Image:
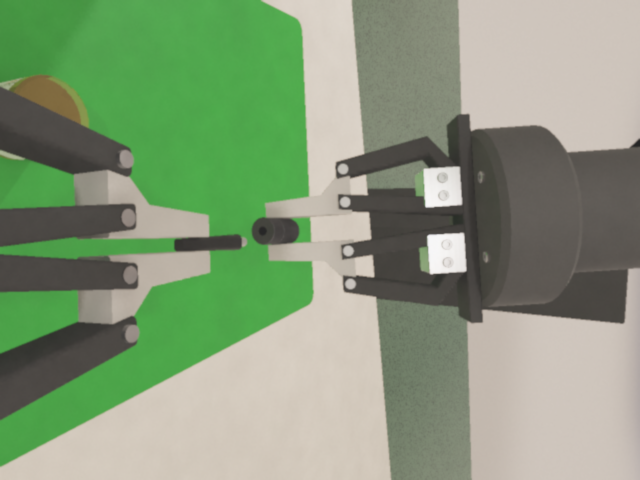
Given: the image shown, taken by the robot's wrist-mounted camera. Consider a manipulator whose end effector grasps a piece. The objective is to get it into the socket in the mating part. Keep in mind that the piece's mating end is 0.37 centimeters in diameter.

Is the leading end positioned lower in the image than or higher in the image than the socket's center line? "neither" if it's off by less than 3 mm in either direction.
lower

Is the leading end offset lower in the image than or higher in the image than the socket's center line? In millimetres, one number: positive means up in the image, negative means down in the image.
-4

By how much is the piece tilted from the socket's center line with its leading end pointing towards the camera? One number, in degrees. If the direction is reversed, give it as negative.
-10

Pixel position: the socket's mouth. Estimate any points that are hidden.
(262, 231)

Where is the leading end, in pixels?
(243, 241)

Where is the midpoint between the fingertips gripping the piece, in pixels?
(194, 244)

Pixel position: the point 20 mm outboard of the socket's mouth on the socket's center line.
(236, 230)

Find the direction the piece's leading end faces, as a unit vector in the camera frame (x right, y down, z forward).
[0.26, -0.02, 0.97]

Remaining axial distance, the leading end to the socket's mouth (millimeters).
16 mm

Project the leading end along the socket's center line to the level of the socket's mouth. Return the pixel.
(263, 241)

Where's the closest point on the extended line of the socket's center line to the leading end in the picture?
(242, 230)
